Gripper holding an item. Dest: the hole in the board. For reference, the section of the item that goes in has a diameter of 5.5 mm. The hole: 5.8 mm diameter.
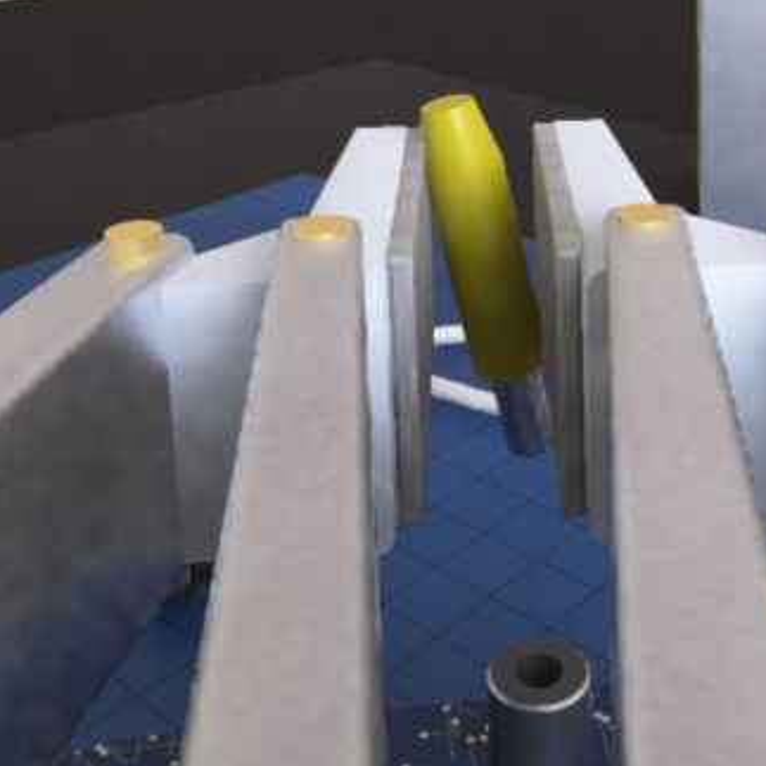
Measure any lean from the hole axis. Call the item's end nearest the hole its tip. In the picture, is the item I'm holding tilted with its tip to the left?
No
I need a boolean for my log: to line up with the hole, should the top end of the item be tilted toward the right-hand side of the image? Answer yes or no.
yes
